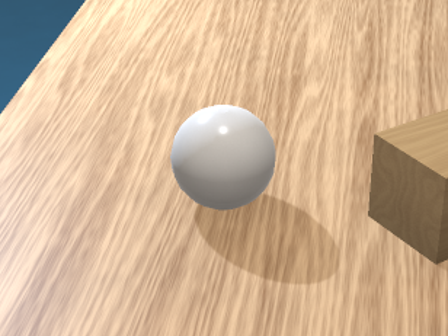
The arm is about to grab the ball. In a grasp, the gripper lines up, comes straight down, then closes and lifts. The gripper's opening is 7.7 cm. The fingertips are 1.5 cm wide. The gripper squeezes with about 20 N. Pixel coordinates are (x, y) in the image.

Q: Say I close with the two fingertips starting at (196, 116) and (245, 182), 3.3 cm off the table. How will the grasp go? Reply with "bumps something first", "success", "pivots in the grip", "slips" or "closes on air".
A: success
